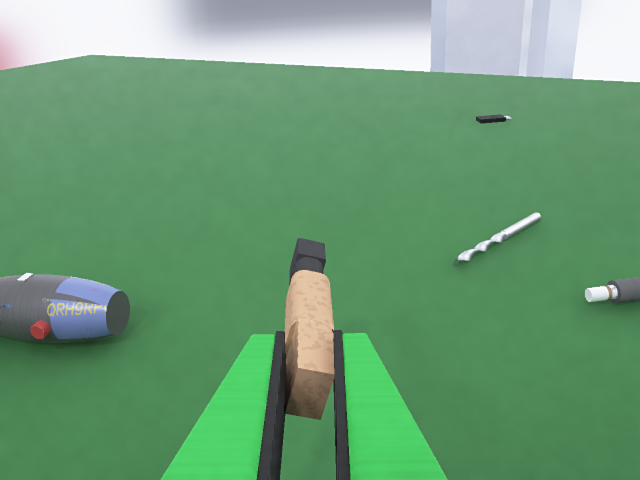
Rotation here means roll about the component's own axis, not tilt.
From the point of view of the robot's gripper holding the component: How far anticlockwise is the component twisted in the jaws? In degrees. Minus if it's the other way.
-15

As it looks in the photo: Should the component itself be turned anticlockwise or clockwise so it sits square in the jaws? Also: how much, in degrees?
Anticlockwise, 15°

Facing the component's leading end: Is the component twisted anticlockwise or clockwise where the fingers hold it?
Anticlockwise

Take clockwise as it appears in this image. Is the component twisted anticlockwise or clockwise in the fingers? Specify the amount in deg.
Clockwise, 15°
